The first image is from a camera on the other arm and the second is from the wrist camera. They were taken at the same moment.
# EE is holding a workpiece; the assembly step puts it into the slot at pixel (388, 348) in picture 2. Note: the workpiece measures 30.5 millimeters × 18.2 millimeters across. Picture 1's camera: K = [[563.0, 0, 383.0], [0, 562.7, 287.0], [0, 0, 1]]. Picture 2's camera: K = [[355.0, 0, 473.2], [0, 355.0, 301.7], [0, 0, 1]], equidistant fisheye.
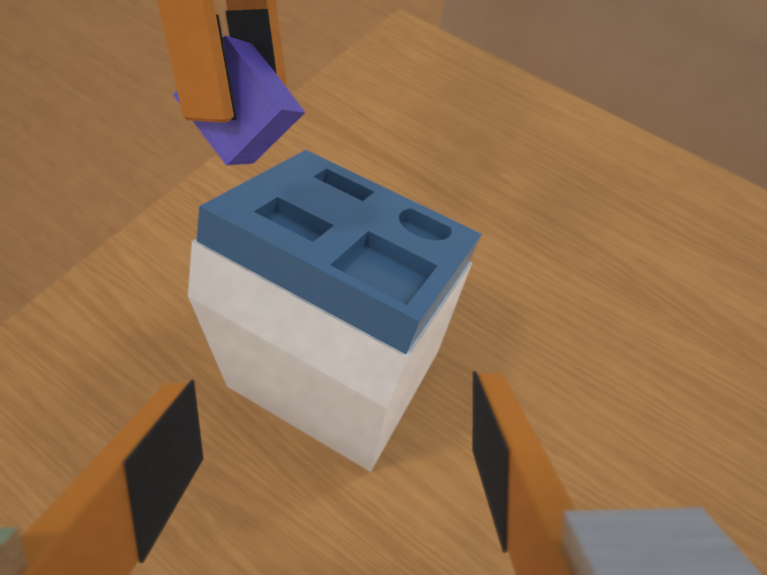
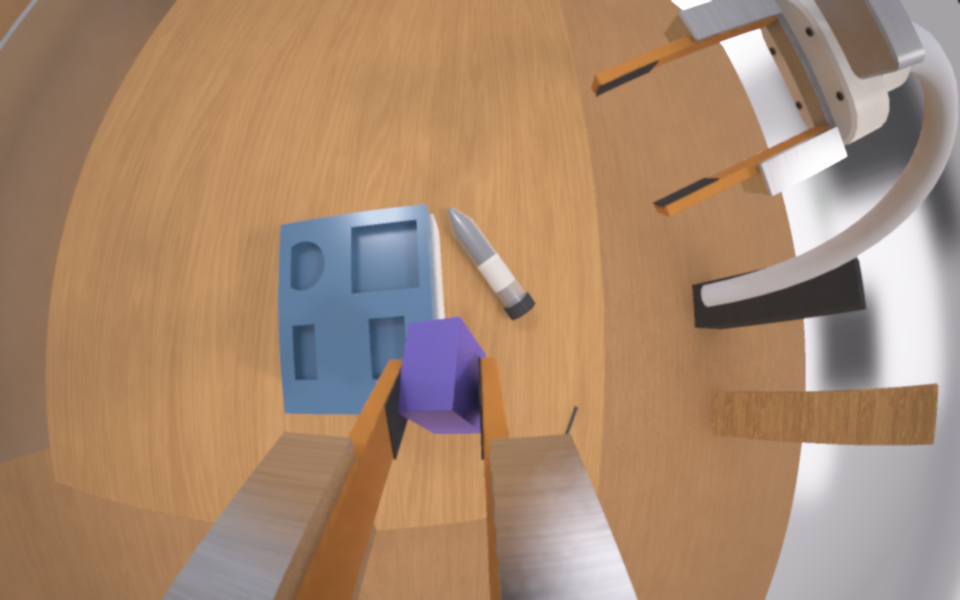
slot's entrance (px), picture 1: x=294, y=218
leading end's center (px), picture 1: x=214, y=131
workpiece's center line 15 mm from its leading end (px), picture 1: x=241, y=102
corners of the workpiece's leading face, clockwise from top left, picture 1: x=172, y=95, x=204, y=99, x=253, y=163, x=226, y=165
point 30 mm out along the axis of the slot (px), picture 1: x=306, y=159
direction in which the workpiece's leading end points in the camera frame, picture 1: [-0.74, 0.56, 0.38]
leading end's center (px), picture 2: x=460, y=394
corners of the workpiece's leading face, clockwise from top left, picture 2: x=441, y=358, x=486, y=354, x=483, y=433, x=434, y=434
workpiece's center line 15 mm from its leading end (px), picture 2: x=445, y=379
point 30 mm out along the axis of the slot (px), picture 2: x=370, y=348
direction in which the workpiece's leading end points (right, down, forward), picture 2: [0.32, 0.54, 0.78]
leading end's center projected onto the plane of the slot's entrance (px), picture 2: x=465, y=381
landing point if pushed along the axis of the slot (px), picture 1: x=205, y=232
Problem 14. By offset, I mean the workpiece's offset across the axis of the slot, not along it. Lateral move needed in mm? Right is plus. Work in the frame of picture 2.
-38.9 mm
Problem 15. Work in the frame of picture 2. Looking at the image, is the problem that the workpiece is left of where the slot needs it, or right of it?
It's right of it.
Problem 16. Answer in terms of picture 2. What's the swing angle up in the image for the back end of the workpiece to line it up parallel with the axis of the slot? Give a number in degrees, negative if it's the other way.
-26
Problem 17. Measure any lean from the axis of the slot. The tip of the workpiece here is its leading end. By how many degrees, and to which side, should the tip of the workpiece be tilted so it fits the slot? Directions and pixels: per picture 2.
18° to the left
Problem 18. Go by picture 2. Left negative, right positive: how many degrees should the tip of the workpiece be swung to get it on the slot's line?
-18°
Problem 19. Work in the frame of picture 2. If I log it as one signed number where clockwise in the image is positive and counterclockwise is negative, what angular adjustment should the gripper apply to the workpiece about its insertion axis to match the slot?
-3°
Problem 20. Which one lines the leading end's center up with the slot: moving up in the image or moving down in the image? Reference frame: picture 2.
up
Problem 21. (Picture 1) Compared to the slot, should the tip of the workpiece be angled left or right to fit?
Right.
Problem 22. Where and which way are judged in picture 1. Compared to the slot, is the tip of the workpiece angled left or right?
Left.
